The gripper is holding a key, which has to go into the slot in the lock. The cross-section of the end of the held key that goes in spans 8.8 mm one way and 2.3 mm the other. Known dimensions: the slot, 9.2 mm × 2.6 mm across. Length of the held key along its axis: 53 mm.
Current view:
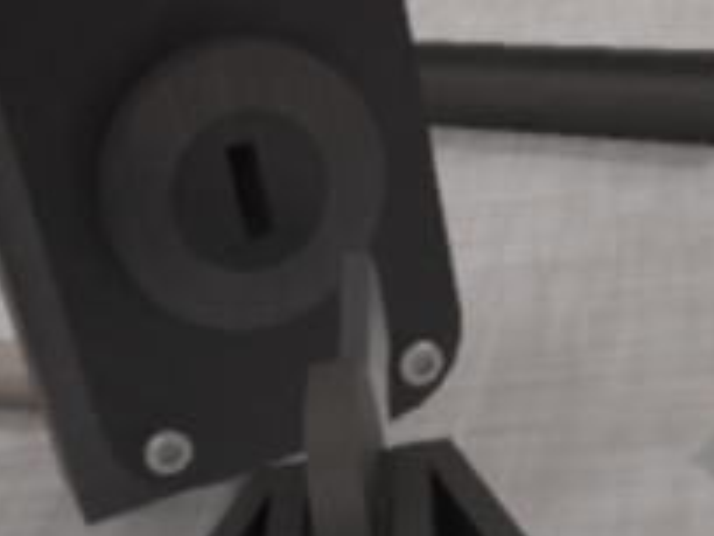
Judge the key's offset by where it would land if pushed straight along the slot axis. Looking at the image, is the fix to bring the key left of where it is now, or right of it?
The fix is to bring it left.
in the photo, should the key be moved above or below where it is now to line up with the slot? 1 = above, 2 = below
1
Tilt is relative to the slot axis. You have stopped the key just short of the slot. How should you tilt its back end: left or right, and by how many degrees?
Right, 21°
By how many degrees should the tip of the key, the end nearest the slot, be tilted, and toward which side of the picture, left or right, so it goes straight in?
21° to the left
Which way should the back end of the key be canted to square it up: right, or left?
It should be canted right.
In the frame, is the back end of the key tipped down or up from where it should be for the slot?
down
